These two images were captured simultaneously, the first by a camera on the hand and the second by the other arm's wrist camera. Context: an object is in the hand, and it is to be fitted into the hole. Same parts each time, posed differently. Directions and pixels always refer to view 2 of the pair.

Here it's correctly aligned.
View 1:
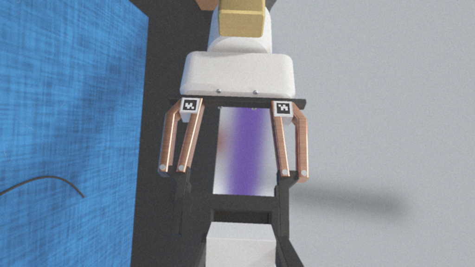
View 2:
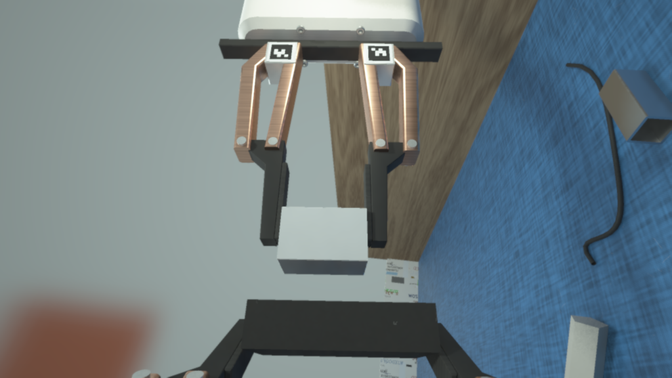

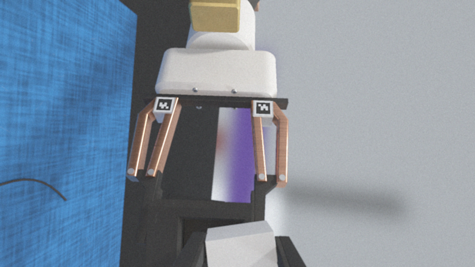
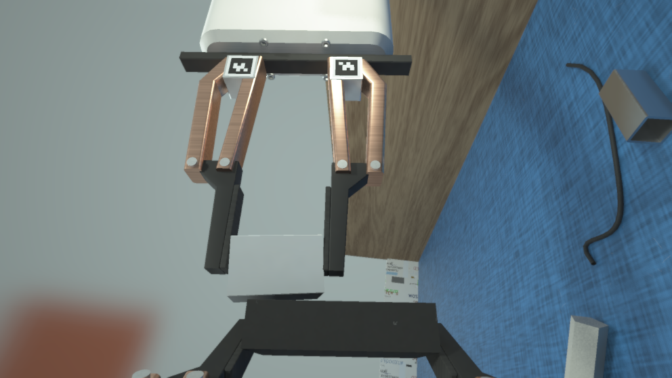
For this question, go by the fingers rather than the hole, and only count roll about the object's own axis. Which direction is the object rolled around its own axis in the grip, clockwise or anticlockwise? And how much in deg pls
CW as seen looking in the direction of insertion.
Anticlockwise, 9°
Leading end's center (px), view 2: (276,298)
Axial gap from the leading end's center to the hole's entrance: 4 mm

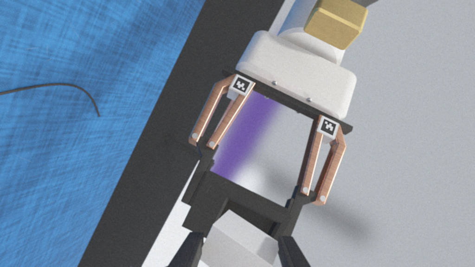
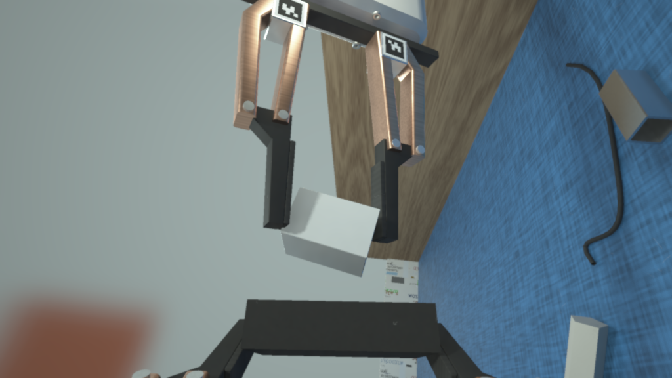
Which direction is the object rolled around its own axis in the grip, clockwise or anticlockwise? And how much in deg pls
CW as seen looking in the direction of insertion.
Clockwise, 24°
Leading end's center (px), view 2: (322,255)
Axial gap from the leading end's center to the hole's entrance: 22 mm

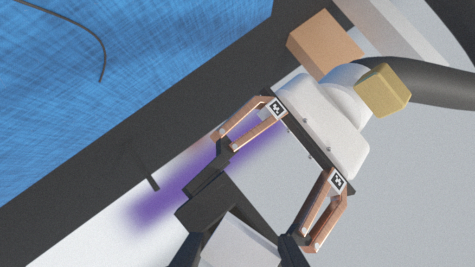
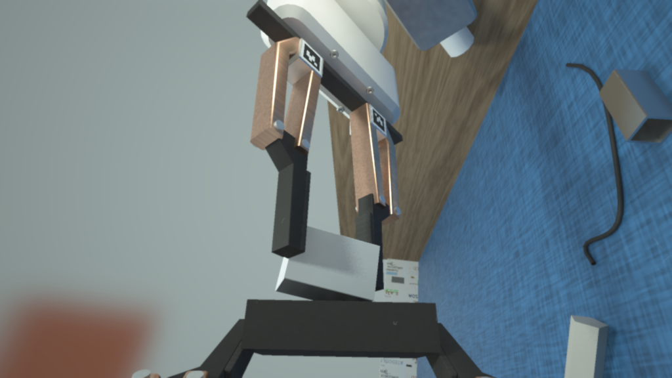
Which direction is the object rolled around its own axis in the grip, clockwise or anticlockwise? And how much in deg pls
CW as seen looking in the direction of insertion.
Clockwise, 31°
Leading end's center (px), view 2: (322,295)
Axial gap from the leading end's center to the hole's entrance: 6 mm

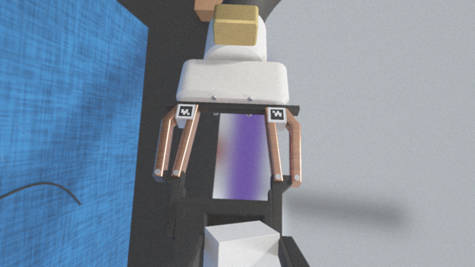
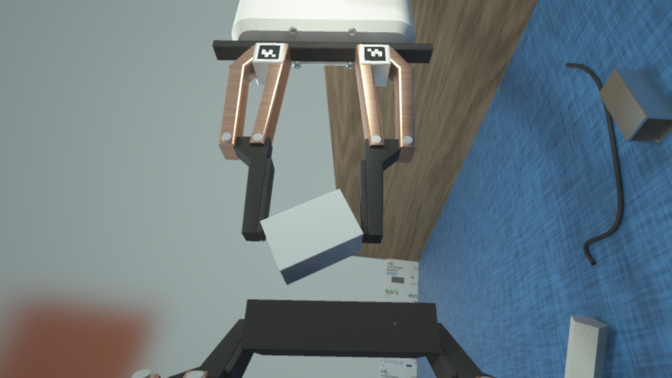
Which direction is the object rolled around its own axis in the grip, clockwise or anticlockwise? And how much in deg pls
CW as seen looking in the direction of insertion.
0°
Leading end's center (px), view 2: (323,260)
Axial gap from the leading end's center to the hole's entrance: 20 mm
